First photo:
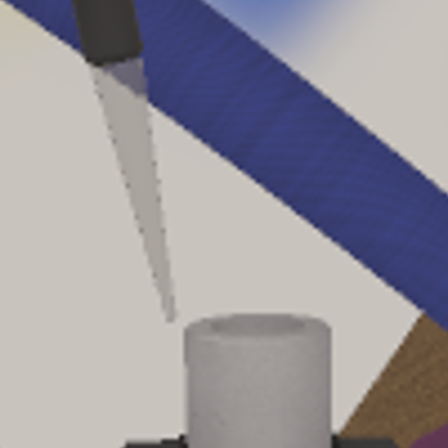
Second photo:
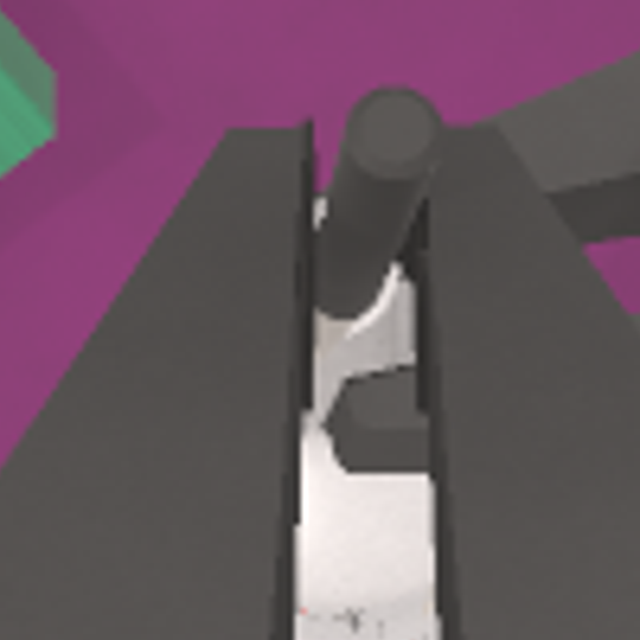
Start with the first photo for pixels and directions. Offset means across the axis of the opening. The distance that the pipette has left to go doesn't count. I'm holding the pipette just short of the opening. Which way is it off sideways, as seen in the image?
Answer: Left.
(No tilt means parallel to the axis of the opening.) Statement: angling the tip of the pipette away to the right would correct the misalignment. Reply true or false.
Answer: false
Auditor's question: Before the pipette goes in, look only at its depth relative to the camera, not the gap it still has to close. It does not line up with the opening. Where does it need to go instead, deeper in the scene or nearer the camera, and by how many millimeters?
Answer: Nearer the camera, 3.7 mm
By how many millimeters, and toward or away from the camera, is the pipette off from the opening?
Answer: 3.7 mm away from the camera.
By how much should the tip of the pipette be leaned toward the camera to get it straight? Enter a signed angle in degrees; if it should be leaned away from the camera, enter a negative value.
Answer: 2°
